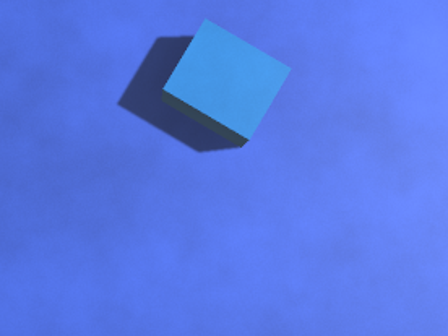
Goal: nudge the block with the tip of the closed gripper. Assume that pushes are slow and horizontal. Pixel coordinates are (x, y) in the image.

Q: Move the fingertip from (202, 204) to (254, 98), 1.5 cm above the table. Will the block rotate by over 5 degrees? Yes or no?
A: Yes
